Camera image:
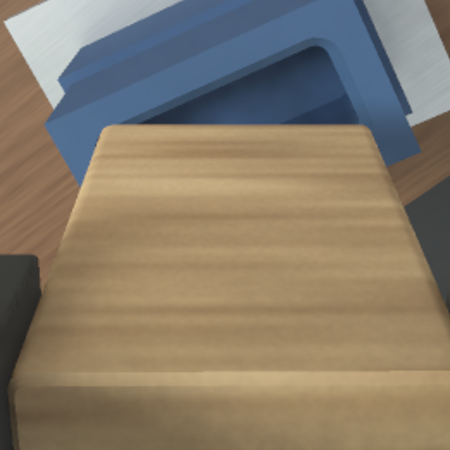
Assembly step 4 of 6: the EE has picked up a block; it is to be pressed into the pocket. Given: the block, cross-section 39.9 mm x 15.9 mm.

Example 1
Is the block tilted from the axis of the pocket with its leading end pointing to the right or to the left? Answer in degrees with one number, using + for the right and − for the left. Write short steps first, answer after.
Leading end at (236, 171)
50 mm back along its center line: (243, 431)
If it were straight, that would be at (224, 419)
The difference has a component of 20.0 px to the right
At about 11.29 px/mm, that's 20.0 / 11.29 = 1.8 mm
Its tail end leans asin(1.8 / 50) = 2° that way, so its leading end points to the left
Answer: -2
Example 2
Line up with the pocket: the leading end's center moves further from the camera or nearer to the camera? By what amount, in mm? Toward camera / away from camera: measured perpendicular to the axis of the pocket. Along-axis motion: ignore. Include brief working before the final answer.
Leading end at (236, 171), pocket at (232, 138)
Gap along the axis ≈ 14.2 mm
Pushed straight in, it lands at (237, 134)
Its miss has a component of 4.3 px nearer to the camera
Scale that way ≈ 5.52 px/mm
Offset = 4.3 / 5.52 = 0.8 mm
Answer: further, 0.8 mm
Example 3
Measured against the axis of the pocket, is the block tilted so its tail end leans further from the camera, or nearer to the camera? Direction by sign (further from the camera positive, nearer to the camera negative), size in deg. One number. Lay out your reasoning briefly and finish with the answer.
If it were straight, the block would be seen about 26° from end-on
It's seen about 27° from end-on
Its tail end leans 27 - 26 = 1° further from the camera, so its leading end points nearer to the camera
Answer: +1
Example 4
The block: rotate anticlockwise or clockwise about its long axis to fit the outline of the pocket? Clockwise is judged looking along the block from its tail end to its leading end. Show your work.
Across its leading end, its midline runs from (108, 171) to (363, 171)
Matched to the pocket, that would run from (123, 221) to (353, 120)
So it's rolled about 26° clockwise
Answer: anticlockwise
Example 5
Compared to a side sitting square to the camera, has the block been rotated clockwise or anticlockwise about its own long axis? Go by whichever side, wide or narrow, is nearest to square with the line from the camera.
clockwise
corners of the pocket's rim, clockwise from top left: (101, 143), (323, 44), (365, 132), (147, 225)
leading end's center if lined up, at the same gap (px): (230, 175)
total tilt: 2 deg
